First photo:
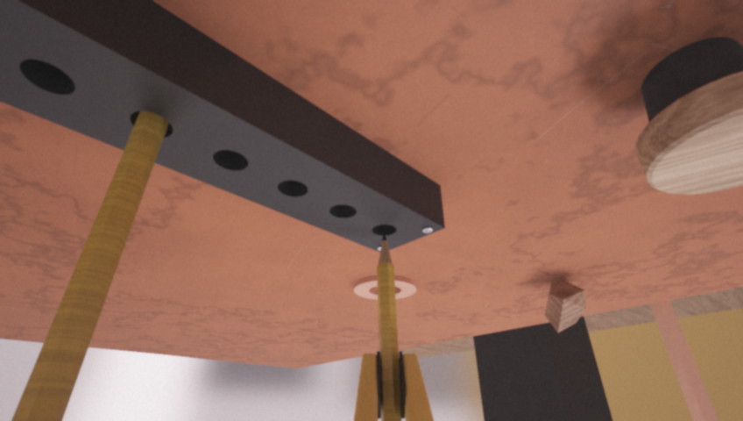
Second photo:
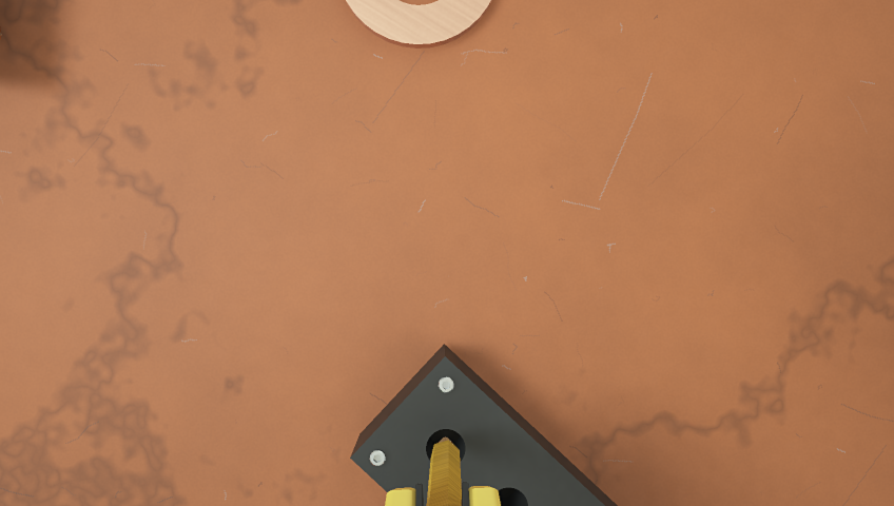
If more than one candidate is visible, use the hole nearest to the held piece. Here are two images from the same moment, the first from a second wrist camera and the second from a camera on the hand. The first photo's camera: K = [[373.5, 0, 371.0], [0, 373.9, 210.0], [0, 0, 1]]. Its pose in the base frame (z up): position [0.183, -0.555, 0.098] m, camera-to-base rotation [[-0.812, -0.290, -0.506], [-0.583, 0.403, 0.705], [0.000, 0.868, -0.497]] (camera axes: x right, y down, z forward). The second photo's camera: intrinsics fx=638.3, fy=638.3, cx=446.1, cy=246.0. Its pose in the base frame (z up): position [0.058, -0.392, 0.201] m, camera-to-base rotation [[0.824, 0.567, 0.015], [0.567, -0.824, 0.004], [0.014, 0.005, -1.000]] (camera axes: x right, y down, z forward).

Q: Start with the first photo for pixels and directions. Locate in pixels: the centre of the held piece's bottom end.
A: [384, 233]
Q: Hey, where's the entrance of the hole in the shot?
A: [384, 230]
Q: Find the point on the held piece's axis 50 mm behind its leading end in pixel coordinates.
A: [388, 350]
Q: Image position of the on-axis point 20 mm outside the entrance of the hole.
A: [385, 273]
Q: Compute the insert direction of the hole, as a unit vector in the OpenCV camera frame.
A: [0.00, -0.87, 0.50]
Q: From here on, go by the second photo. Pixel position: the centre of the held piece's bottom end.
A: [445, 437]
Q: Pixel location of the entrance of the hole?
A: [445, 448]
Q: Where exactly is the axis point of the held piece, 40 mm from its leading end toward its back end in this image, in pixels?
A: [444, 490]
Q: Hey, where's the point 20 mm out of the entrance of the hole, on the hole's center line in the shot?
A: [446, 474]
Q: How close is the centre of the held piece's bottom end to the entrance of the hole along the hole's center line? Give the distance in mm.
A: 0.2 mm
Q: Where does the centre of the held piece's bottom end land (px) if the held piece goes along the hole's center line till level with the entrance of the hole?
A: [445, 437]
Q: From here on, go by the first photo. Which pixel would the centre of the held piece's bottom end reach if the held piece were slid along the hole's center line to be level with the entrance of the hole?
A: [384, 233]
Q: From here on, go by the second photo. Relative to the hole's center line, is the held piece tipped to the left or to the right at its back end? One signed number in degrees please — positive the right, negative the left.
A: -1
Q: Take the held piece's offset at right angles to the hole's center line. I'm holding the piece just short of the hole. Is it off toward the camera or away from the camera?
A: It's off toward the camera.
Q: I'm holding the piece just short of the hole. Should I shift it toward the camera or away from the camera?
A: I should shift it away from the camera.
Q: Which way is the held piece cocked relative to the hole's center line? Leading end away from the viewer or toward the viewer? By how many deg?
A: Away, 1°
